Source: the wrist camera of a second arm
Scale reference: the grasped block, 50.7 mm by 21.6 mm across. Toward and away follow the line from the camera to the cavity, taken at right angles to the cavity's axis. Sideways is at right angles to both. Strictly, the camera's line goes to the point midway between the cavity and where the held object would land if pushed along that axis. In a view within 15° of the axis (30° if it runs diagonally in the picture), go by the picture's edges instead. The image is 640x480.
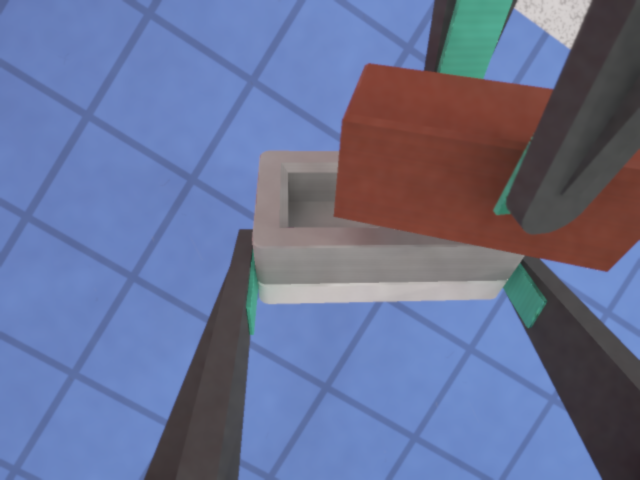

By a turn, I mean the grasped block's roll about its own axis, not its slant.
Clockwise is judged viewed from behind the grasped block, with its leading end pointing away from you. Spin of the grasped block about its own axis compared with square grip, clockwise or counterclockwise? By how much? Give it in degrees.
25° clockwise

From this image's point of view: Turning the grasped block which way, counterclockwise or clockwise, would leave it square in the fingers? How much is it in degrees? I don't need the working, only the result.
25° counterclockwise

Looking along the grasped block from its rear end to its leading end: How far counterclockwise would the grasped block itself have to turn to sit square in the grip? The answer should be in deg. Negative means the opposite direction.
25
